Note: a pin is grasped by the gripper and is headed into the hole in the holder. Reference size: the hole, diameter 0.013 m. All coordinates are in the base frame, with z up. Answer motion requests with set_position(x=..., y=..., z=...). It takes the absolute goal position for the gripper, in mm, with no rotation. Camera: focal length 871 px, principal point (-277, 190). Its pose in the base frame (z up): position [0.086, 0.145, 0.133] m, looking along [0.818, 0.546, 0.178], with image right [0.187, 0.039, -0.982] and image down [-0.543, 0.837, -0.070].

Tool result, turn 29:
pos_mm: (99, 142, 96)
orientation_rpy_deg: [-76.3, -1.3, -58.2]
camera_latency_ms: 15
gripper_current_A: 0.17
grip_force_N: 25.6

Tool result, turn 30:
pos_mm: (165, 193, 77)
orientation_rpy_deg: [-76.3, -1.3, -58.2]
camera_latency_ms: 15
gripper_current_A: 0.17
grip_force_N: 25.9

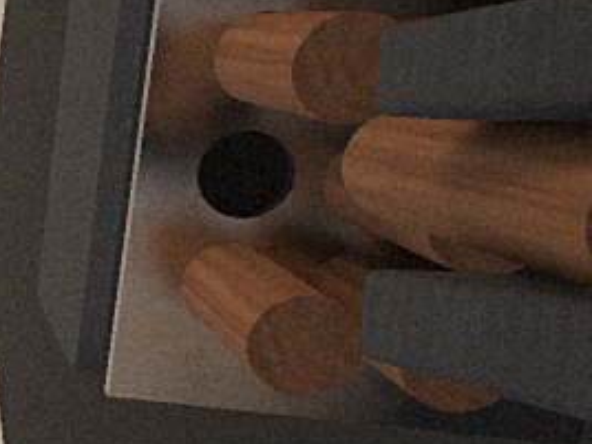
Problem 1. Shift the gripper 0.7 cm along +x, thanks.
set_position(x=172, y=193, z=77)
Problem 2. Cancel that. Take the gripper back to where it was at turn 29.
set_position(x=99, y=142, z=96)
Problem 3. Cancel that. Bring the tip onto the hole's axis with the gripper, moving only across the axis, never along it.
set_position(x=163, y=199, z=83)
